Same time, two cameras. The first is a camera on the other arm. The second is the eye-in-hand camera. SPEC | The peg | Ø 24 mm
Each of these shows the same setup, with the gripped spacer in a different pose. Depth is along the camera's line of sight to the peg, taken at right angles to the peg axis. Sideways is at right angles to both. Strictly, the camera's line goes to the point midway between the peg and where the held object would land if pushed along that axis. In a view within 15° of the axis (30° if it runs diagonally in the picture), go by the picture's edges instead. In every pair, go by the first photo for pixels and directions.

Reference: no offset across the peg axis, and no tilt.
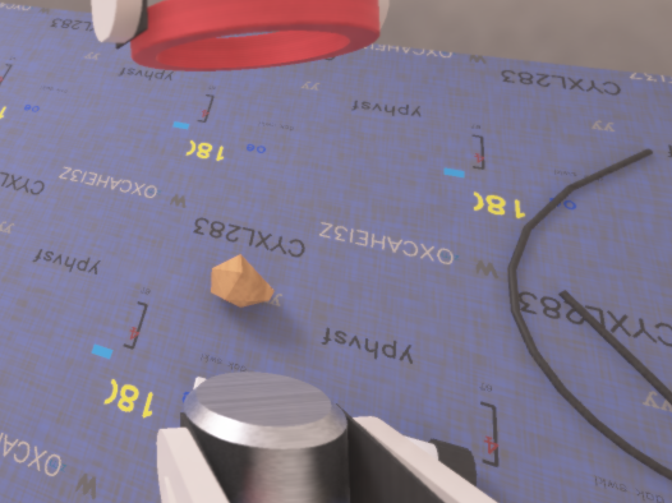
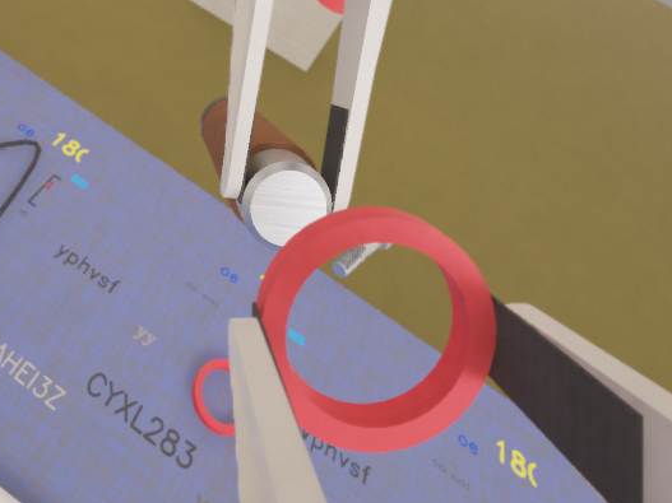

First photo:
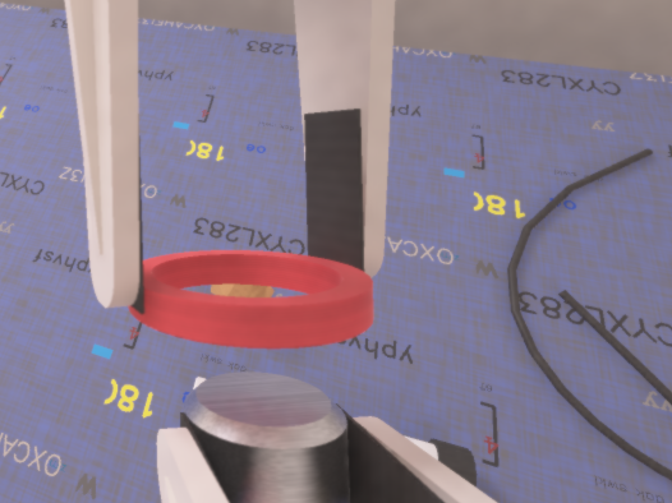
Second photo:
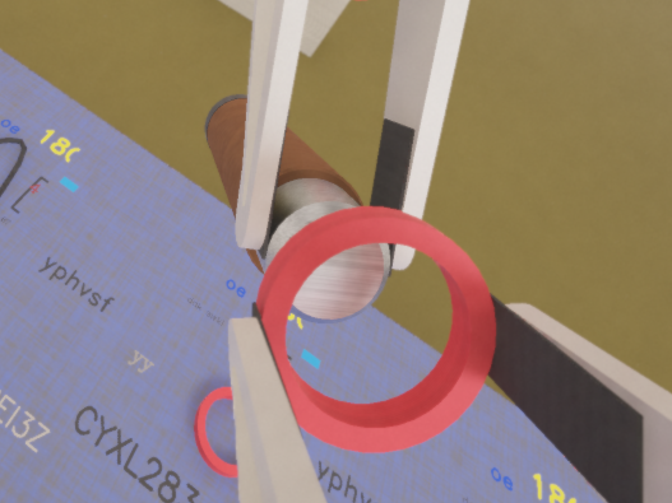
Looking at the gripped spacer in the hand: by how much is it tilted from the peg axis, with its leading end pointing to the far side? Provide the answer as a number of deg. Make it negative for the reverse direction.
2
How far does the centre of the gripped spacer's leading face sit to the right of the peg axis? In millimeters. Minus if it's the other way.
-2.2
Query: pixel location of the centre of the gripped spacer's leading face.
(243, 307)

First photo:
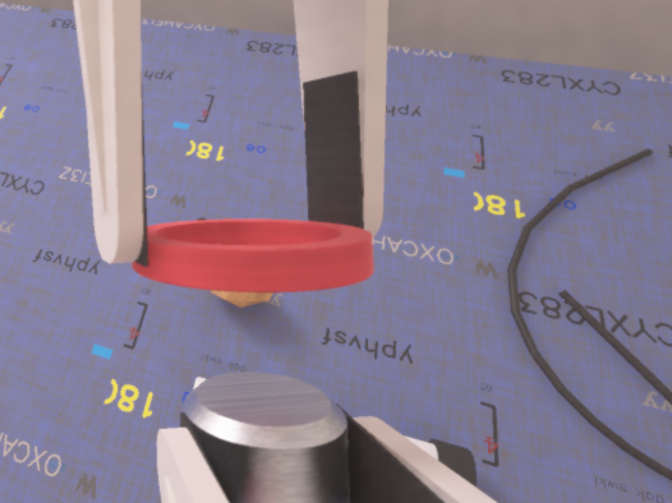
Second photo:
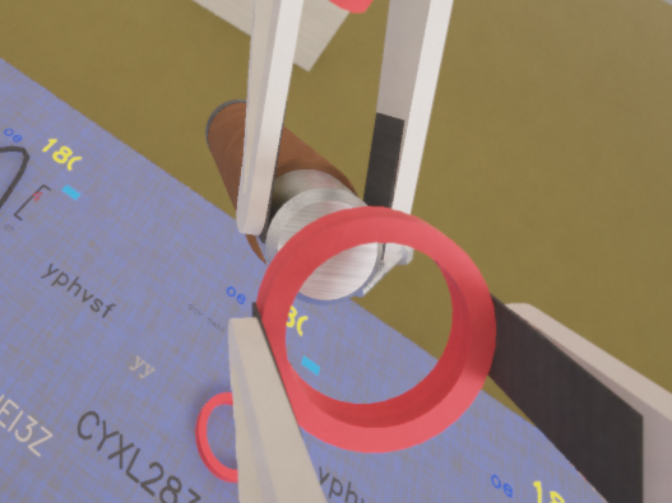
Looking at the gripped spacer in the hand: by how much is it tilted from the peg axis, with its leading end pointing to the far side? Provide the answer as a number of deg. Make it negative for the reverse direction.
0
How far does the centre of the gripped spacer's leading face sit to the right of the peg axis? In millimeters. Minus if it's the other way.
-1.6
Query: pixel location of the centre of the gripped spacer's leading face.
(245, 266)

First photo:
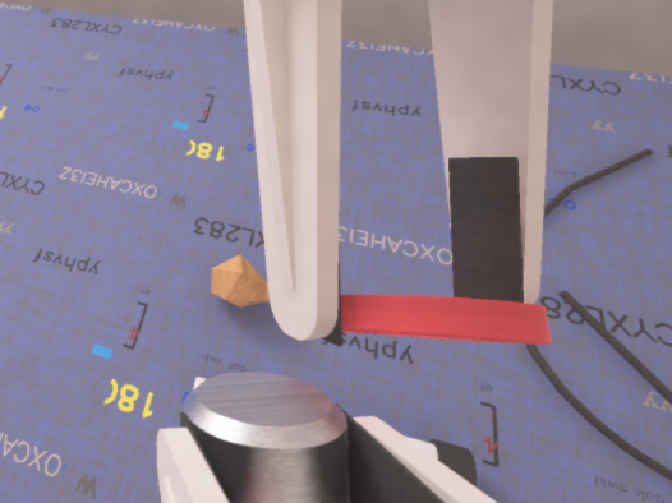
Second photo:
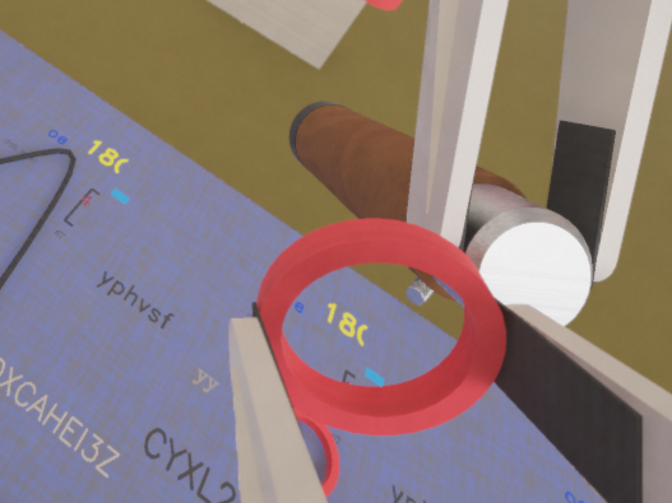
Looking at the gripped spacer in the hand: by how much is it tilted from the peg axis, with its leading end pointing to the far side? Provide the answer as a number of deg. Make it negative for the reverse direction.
-17
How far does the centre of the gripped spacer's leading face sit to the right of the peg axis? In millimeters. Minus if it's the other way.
23.1
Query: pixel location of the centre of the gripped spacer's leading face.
(414, 336)

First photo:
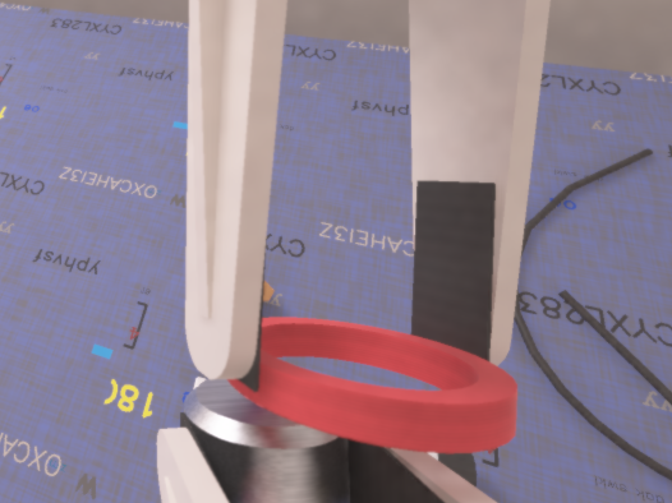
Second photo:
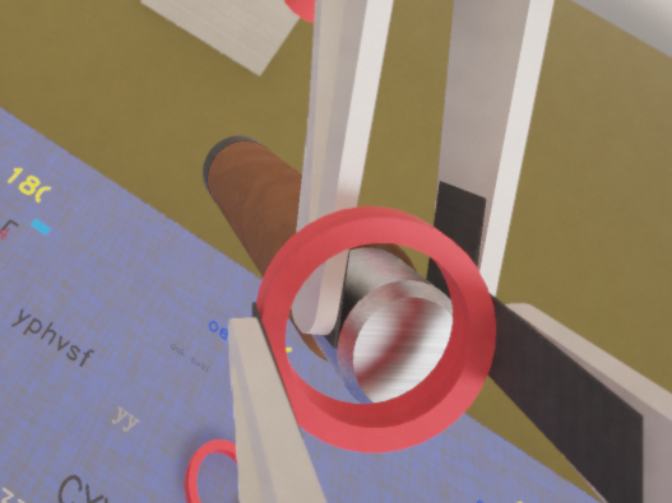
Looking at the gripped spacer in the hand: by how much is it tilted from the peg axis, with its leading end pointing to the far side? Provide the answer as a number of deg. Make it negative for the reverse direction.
-3
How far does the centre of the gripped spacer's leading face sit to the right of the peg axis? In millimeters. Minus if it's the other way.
13.0
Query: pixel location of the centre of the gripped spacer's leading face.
(354, 390)

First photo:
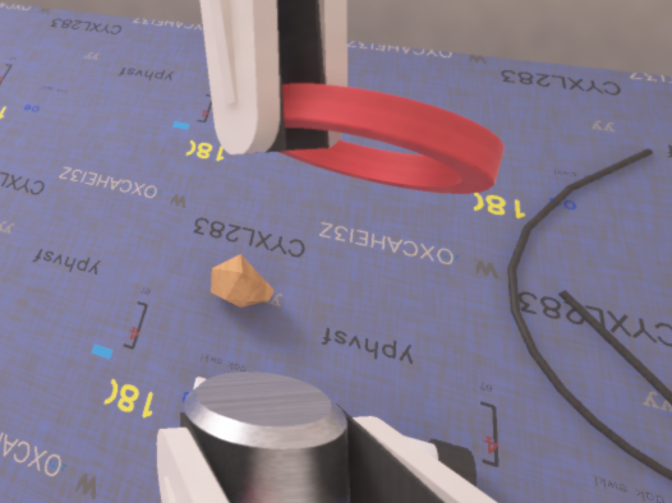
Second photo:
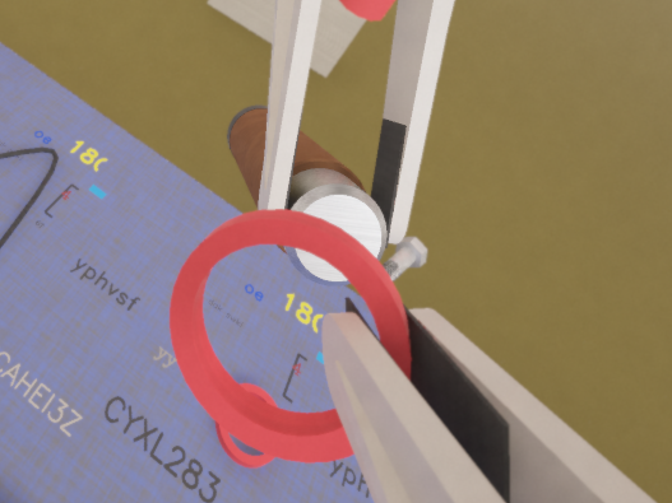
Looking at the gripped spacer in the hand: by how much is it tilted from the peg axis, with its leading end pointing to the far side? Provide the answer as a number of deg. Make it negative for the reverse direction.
-12
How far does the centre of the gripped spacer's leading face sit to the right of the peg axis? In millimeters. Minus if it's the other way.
15.6
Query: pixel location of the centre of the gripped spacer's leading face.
(357, 158)
